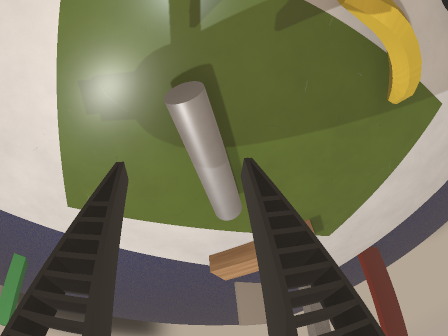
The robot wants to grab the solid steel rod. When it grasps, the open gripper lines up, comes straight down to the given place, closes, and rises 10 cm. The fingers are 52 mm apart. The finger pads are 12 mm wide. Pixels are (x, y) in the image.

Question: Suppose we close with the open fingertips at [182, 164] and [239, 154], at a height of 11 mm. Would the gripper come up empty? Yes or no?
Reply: No
